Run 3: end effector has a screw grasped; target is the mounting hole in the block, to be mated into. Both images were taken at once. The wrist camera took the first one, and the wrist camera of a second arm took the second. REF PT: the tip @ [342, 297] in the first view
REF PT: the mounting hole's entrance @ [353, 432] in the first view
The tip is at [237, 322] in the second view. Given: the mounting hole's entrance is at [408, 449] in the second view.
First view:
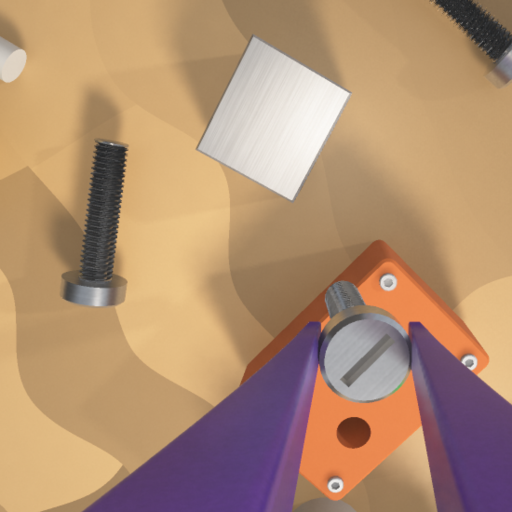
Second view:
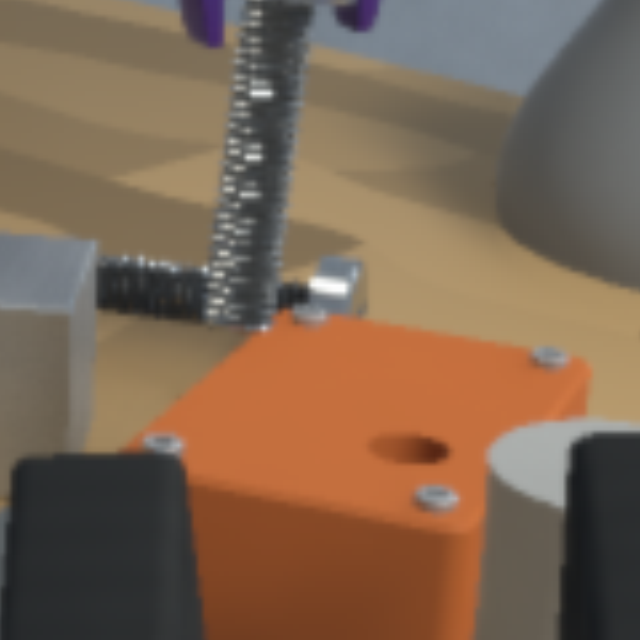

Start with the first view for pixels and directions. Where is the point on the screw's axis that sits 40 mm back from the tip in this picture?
[361, 344]
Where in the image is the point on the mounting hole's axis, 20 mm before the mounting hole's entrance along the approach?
[356, 468]
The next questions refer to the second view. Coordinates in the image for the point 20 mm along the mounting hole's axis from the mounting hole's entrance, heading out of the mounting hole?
[424, 289]
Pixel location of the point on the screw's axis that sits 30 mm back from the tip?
[267, 93]
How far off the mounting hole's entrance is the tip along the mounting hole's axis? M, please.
0.0023 m
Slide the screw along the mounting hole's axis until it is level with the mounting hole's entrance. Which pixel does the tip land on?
[236, 338]
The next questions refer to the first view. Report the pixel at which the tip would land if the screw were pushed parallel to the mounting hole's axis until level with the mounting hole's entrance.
[342, 295]
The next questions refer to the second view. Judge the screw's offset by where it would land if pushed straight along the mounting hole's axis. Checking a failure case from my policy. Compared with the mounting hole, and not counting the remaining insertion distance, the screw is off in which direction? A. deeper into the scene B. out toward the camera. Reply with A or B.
A
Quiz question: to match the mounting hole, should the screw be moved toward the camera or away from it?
Toward it
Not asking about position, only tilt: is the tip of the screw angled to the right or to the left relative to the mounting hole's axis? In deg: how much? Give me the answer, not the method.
Left, 4°
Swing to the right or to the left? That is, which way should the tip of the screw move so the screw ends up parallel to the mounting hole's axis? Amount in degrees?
Right, 4°
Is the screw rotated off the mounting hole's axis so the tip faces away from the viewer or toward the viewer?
Toward
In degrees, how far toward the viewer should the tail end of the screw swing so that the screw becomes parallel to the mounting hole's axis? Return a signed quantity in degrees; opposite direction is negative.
3
